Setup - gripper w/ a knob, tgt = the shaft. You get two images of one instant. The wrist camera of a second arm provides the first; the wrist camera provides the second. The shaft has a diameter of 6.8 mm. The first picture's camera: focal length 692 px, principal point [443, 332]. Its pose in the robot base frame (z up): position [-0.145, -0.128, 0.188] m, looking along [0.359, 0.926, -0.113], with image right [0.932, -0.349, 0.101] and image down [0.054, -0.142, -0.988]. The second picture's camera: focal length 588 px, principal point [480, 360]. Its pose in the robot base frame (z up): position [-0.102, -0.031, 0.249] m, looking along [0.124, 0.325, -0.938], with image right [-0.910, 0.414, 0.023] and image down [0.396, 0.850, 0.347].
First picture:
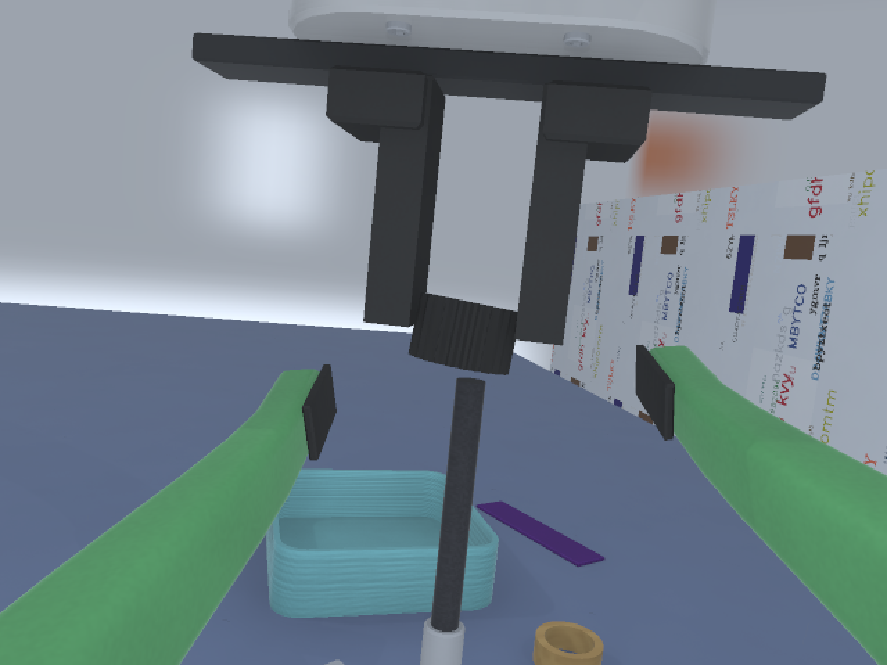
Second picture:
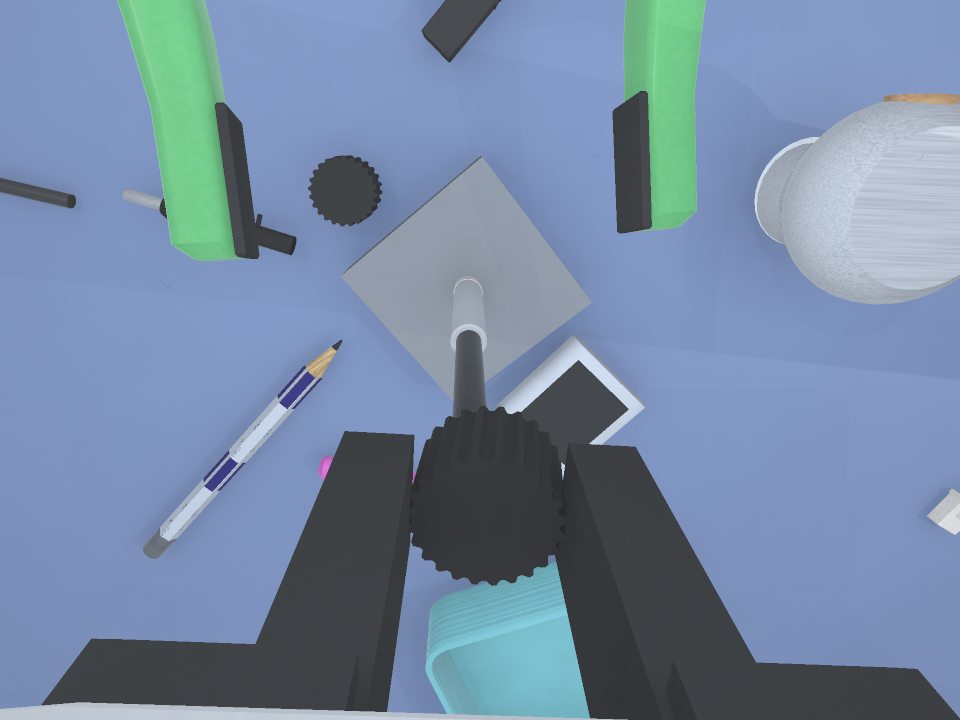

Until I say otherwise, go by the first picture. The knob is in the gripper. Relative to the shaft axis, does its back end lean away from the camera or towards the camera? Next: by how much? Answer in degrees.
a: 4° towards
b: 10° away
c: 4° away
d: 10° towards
c

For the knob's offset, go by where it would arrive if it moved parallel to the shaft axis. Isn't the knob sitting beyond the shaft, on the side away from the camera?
Yes

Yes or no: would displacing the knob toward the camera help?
Yes

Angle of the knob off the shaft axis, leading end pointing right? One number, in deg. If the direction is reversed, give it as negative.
-6

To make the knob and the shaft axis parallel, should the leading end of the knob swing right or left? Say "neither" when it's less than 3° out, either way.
Right

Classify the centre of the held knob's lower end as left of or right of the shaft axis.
Left

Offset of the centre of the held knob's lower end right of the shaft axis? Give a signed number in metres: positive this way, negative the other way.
-0.0033
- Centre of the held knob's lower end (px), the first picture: [458, 363]
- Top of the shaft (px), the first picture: [471, 380]
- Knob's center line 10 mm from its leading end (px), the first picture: [467, 321]
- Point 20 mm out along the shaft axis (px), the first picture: [480, 293]
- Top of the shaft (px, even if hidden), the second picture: [470, 451]
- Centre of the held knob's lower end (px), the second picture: [490, 467]
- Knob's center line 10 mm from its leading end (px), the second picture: [486, 505]
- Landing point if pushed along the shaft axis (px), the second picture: [489, 457]
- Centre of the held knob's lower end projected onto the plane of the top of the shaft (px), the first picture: [456, 378]

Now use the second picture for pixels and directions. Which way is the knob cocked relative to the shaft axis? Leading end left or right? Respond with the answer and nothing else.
Right

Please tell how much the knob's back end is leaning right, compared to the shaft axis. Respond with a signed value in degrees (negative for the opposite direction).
-6
